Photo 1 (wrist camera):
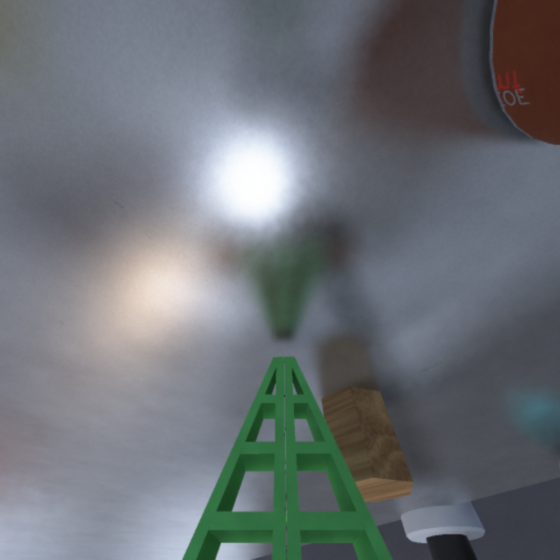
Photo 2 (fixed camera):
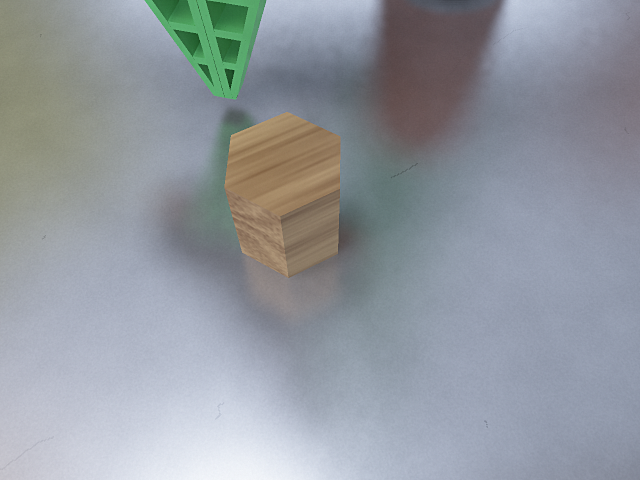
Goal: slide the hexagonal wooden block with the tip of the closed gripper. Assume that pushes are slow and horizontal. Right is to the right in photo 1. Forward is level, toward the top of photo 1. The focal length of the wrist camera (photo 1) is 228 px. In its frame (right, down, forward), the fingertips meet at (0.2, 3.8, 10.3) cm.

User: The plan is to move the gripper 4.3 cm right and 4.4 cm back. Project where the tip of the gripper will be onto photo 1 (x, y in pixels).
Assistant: (360, 411)

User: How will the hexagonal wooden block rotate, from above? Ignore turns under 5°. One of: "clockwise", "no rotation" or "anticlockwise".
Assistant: clockwise

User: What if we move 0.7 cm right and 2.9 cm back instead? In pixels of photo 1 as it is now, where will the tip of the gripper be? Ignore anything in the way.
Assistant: (296, 396)
